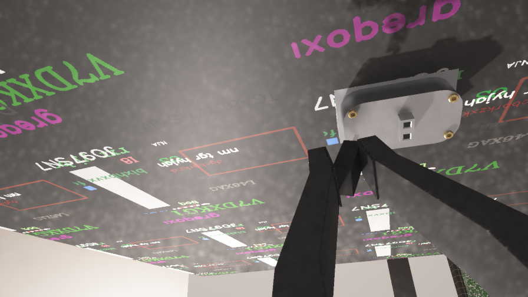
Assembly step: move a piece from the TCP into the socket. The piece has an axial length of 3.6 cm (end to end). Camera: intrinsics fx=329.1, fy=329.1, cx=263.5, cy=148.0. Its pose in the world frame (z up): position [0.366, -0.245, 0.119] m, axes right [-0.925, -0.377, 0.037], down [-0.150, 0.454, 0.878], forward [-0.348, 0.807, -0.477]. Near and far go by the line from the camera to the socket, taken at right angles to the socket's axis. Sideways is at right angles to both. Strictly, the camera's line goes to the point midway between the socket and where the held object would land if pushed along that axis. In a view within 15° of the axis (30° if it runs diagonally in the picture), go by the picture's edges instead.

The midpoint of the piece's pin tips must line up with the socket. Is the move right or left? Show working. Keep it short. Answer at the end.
Leading end at (357, 142), socket at (407, 131)
Gap along the axis ≈ 1.1 mm
Pushed straight in, it lands at (357, 141)
Its miss has a component of 50.5 px left
Scale that way ≈ 1.91 px/mm
Offset = 50.5 / 1.91 = 26.4 mm
Answer: Right
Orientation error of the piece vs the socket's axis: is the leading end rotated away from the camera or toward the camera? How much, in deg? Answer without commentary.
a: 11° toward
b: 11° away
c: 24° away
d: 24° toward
b
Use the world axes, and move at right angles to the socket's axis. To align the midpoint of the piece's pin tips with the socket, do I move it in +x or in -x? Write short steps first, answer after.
Move right ≈ 26.5 mm, along [-0.66, -0.75, -0.10]
Move away from the camera ≈ 4.5 mm, along [-0.72, 0.58, 0.39]
x: 26.5 × -0.66 + 4.5 × -0.72 = -20.7 mm
Answer: -x
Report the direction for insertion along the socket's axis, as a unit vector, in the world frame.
[-0.24, 0.33, -0.91]
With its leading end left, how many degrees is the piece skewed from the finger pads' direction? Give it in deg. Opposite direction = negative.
-26
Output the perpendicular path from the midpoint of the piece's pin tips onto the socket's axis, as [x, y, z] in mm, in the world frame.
[-20.6, -17.2, -0.8]
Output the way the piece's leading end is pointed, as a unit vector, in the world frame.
[-0.55, 0.19, -0.82]
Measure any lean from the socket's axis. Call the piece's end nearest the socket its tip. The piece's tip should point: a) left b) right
a
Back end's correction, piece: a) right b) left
a
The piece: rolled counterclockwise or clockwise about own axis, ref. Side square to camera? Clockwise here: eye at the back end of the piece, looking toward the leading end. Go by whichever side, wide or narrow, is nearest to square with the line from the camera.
Counterclockwise
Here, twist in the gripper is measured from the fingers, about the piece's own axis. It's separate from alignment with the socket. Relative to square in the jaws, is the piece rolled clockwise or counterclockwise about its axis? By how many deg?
2° clockwise
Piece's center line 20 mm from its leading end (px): (349, 163)
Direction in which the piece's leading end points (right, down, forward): [0.40, -0.55, 0.73]
